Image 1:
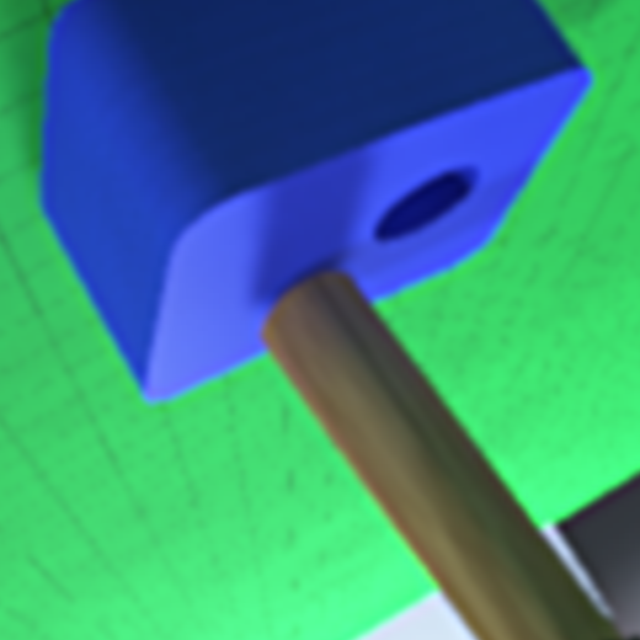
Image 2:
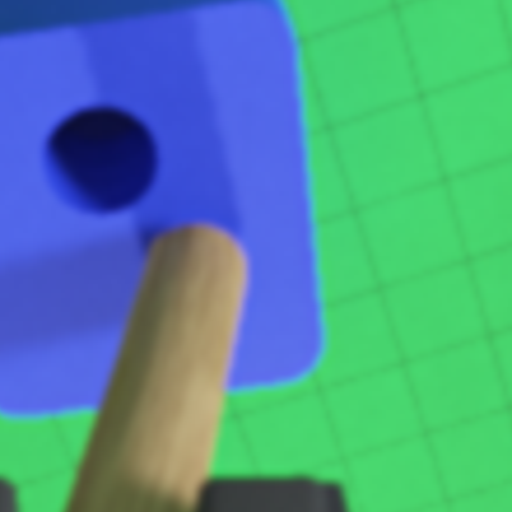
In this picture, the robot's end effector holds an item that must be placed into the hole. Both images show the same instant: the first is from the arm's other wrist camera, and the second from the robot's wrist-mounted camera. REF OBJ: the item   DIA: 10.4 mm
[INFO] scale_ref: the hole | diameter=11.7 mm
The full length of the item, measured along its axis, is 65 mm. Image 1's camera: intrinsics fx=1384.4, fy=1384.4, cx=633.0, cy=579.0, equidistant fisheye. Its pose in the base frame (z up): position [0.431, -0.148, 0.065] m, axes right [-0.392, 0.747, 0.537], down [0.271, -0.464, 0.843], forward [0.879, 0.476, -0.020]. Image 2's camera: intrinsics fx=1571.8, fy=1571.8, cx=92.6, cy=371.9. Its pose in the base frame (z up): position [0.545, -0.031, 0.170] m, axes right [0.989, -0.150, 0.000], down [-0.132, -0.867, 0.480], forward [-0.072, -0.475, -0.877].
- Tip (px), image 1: (307, 310)
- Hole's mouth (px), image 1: (427, 204)
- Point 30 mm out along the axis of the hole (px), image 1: (600, 475)
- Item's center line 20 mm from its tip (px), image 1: (426, 473)
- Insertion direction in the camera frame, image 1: [-0.54, -0.84, 0.02]
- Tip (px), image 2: (196, 270)
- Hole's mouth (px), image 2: (100, 161)
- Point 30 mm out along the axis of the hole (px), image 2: (102, 293)
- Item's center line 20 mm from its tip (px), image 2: (170, 367)
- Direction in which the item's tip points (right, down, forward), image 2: [0.17, -0.49, 0.85]
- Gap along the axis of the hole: 2 mm
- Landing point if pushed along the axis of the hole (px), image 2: (194, 262)
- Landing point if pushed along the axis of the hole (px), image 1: (297, 292)
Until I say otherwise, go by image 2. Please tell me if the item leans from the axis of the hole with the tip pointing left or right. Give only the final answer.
Right
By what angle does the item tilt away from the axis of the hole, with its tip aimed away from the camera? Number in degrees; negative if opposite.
-1
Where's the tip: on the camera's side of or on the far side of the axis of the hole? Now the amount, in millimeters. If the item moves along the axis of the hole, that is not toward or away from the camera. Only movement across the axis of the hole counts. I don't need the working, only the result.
12 mm to the far side
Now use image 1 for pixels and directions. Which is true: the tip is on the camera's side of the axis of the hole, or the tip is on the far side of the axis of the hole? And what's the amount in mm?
2 mm to the far side
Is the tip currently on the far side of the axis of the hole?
Yes
